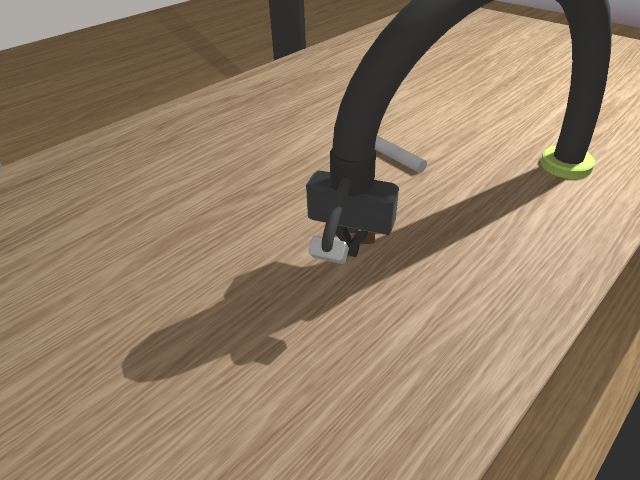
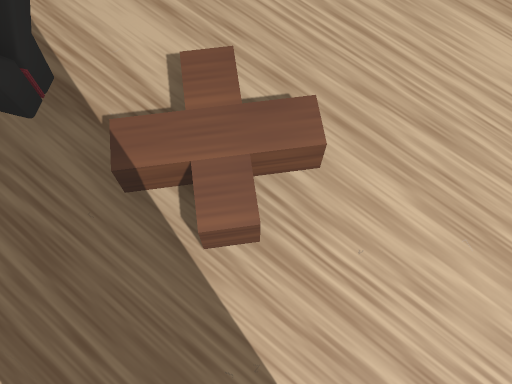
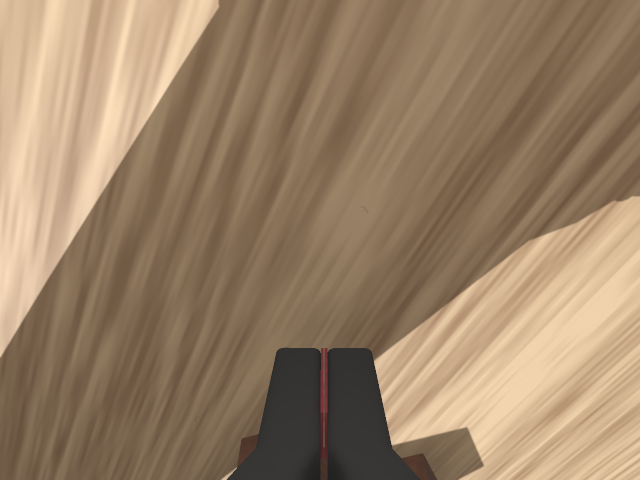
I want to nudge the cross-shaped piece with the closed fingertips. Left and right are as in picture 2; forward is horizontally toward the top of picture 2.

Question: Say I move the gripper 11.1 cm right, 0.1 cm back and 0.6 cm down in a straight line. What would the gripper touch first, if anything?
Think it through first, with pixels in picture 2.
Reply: Path of the gripper's tip: (26, 92) to (306, 104)
Height above the table: 1.5 cm to 0.9 cm
After 4.9 cm, a finger hits the cross-shaped piece at (153, 114).
Answer: The cross-shaped piece
